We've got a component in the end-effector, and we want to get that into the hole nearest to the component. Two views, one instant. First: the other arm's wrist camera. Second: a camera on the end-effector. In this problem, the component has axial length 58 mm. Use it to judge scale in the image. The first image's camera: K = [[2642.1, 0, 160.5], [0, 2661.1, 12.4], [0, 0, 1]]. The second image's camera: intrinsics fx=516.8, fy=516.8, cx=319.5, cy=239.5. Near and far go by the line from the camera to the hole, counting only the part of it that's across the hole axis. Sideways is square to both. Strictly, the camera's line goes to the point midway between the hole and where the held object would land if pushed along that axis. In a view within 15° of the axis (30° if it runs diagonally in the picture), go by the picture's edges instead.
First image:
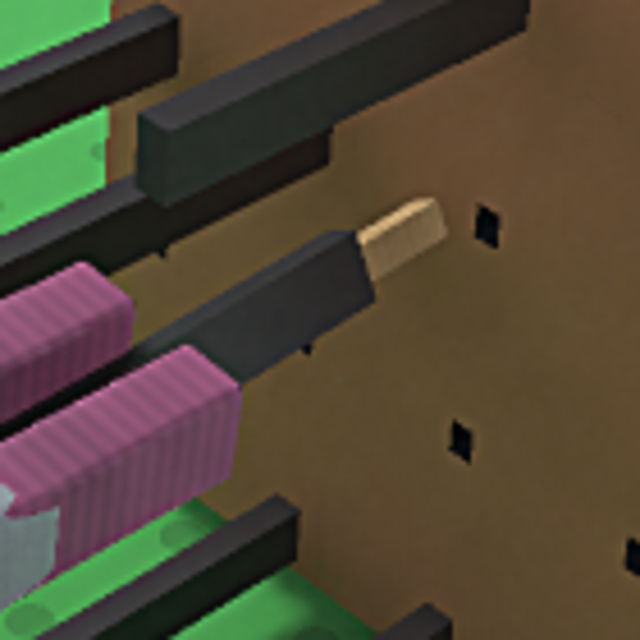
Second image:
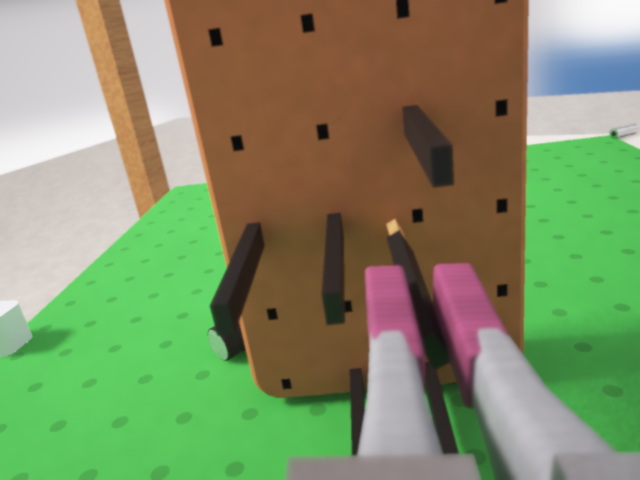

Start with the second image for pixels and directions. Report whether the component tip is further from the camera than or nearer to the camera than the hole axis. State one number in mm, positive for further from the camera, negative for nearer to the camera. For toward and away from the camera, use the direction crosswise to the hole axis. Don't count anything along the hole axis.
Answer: 0.9
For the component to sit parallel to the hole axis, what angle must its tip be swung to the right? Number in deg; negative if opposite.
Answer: 1.4
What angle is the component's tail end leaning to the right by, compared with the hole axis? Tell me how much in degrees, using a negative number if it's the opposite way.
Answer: 1.4
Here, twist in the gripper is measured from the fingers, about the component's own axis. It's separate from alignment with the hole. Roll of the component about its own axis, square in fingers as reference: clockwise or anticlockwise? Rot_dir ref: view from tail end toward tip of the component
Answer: Anticlockwise
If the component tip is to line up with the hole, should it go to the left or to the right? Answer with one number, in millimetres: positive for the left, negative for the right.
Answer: -7.1
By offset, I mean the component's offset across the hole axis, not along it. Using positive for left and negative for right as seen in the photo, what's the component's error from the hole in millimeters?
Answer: +7.1 mm
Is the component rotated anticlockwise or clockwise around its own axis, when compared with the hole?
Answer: Anticlockwise
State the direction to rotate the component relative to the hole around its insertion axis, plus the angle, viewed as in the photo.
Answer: clockwise, 26.1°
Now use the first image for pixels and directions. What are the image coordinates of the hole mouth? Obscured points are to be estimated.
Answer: [487, 226]
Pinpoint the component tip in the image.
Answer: [432, 216]
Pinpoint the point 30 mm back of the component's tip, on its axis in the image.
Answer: [222, 344]
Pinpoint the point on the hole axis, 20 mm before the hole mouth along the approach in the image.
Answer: [346, 304]
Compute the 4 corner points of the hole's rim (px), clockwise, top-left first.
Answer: [477, 202], [501, 215], [496, 250], [473, 237]
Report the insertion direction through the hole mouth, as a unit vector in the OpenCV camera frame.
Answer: [0.74, -0.31, 0.60]
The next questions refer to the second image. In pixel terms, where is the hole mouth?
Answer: [417, 215]
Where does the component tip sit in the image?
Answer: [394, 226]
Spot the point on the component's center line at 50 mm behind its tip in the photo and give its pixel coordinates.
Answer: [426, 327]
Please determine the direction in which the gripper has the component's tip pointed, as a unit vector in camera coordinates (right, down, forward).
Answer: [0.00, -0.42, 0.91]
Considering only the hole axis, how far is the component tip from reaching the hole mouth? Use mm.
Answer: 0.2 mm
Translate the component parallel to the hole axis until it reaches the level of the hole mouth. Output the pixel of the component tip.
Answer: [394, 226]
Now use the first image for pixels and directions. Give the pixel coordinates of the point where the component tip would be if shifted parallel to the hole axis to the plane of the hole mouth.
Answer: [434, 216]
